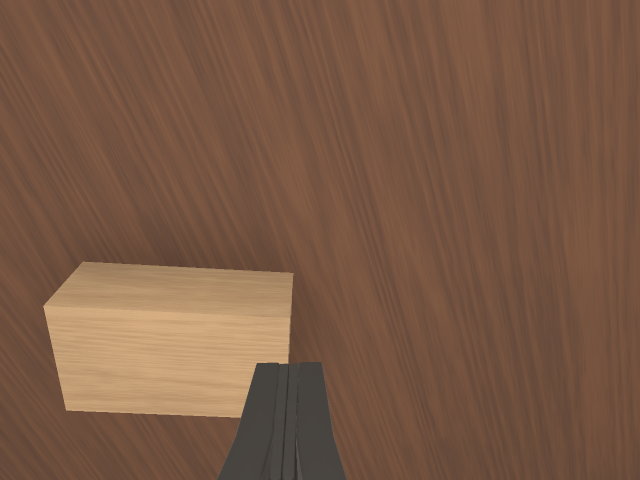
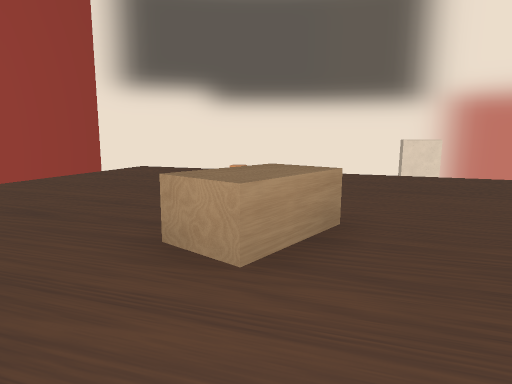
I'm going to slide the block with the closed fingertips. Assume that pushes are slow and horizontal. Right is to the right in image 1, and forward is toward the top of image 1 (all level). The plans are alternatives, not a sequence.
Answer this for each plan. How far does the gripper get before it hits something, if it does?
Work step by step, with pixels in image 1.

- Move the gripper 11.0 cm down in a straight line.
Path of the gripper's tip: (290, 389) to (300, 216)
Height above the table: 13.3 cm to 2.4 cm
Nothing is in the way.
Answer: All the way

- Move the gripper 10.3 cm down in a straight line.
Path of the gripper's tip: (290, 389) to (300, 222)
Height above the table: 13.3 cm to 3.1 cm
Nothing is in the way.
Answer: All the way
